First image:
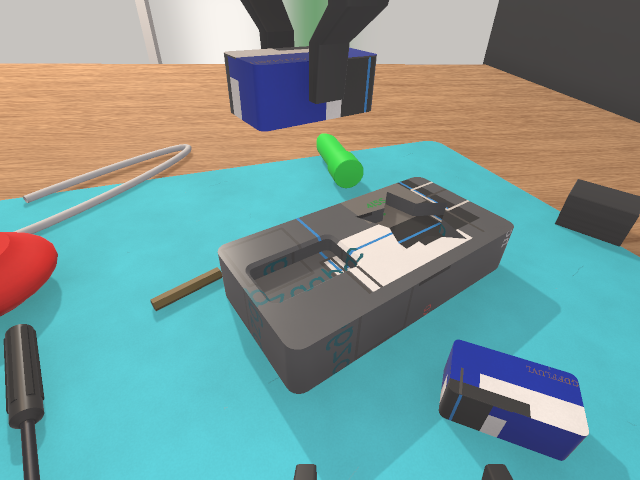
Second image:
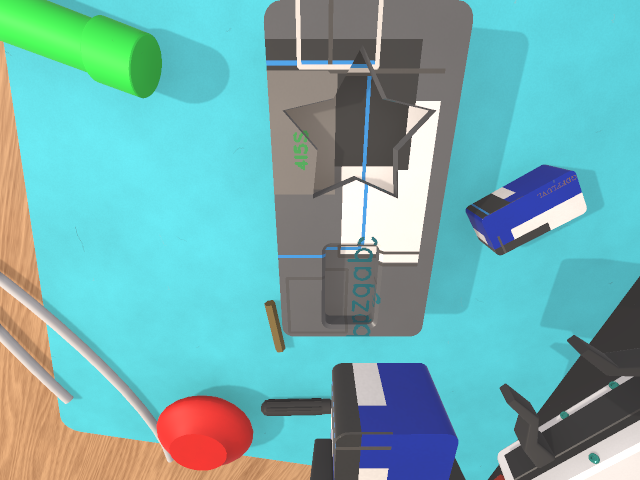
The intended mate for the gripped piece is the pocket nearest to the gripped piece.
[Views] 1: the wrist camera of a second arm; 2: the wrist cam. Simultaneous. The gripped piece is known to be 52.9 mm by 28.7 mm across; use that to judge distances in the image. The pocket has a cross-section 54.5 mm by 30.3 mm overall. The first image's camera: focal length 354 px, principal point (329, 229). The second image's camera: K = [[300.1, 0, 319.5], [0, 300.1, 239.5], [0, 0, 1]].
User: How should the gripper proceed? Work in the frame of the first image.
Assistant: It's lined up and straight, so guide it straight in.
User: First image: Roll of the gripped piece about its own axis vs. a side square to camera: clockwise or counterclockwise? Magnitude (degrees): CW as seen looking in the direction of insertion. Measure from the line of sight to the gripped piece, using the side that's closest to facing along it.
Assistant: 32.5° counterclockwise
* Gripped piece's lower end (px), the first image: (303, 110)
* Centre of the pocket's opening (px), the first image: (304, 264)
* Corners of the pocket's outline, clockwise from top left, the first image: (246, 267), (328, 234), (360, 261), (274, 302)
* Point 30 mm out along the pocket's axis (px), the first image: (304, 218)
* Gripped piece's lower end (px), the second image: (374, 424)
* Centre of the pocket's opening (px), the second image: (351, 288)
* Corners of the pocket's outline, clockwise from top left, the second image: (325, 246), (380, 246), (373, 326), (324, 326)
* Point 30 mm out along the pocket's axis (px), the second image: (357, 321)
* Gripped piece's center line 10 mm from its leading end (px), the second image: (380, 456)
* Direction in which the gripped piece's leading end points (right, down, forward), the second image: [0.00, -0.39, 0.92]
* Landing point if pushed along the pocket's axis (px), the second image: (350, 288)
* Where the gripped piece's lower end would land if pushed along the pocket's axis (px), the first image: (305, 264)
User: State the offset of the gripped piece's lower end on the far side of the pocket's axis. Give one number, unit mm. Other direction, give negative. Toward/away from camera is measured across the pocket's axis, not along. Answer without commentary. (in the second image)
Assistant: -0.4
